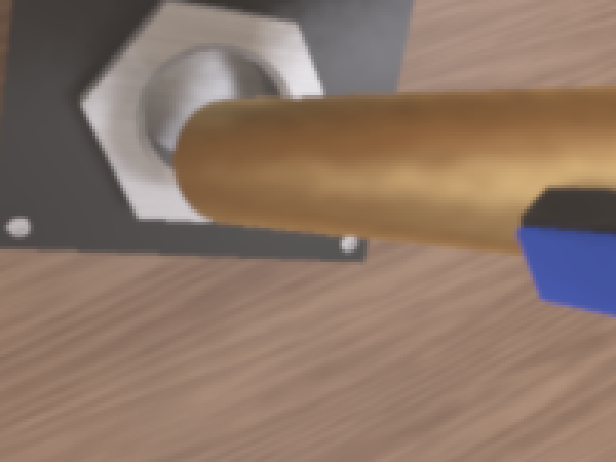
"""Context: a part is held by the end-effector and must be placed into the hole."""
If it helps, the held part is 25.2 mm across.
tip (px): [229, 161]
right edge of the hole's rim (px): [286, 112]
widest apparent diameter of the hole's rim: 141 px
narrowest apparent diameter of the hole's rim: 131 px
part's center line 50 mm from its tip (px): [409, 167]
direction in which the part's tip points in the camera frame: [-0.80, -0.03, 0.61]
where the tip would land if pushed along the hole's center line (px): [211, 134]
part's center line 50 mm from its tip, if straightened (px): [288, 248]

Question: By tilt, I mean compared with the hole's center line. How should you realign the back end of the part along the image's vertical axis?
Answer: Tilt it down

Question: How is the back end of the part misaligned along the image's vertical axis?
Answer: Tilted up

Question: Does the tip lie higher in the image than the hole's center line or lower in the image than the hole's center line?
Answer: lower

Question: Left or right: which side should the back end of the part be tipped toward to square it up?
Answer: Left
